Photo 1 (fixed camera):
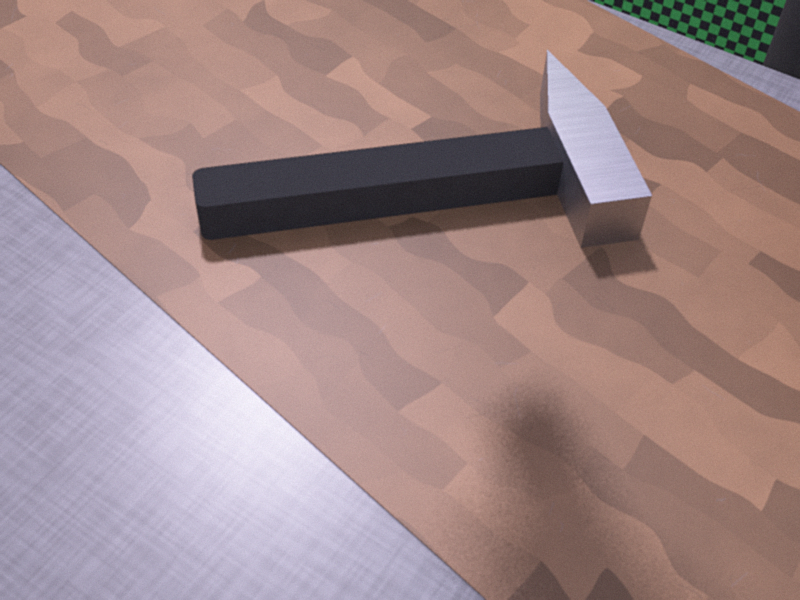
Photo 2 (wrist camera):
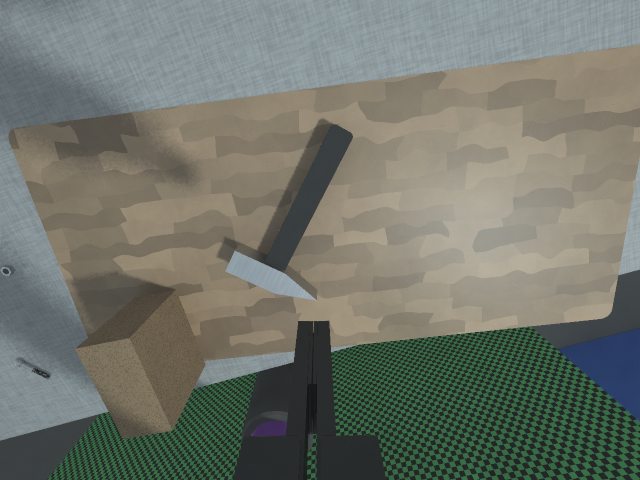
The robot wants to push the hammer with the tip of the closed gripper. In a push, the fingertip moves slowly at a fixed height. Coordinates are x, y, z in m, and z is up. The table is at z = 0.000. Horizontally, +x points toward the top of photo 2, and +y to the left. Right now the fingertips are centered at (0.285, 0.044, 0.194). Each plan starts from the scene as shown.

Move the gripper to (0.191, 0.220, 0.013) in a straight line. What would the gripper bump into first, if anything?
The box

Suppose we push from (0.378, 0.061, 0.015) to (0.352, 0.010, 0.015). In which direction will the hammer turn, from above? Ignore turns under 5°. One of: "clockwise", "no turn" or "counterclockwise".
clockwise
